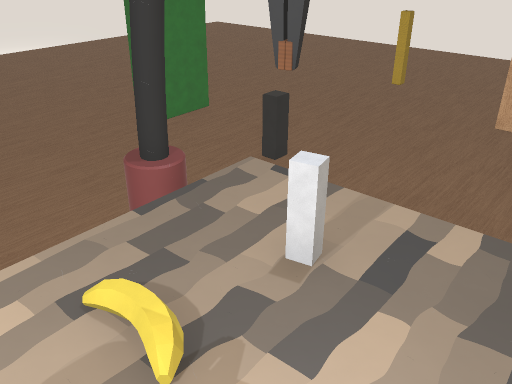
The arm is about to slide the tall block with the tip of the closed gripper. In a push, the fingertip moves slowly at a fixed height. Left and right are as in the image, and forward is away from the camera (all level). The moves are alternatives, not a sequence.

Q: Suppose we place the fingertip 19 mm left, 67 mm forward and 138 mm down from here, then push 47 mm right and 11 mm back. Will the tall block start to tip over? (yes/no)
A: yes

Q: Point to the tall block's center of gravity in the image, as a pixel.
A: (306, 209)

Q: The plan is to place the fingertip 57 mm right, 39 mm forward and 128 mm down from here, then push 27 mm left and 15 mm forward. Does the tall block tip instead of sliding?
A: Yes

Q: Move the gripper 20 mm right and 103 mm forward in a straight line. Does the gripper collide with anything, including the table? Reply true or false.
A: false
